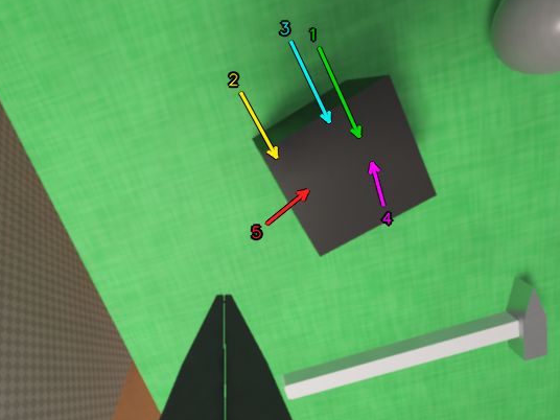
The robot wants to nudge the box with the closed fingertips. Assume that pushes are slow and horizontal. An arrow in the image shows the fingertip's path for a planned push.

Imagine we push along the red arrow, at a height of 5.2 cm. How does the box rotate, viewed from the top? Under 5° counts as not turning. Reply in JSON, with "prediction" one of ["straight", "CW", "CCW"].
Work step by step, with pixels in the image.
The push goes from (267, 223) to (307, 191).
In the image, it goes mostly right.
The center of mass is at (333, 163). Projected to the push's height, it's at (339, 167).
The push's line passes through the center of mass.
Pushing right, through the center of mass, slides it with almost no turn.
Answer: {"prediction": "straight"}
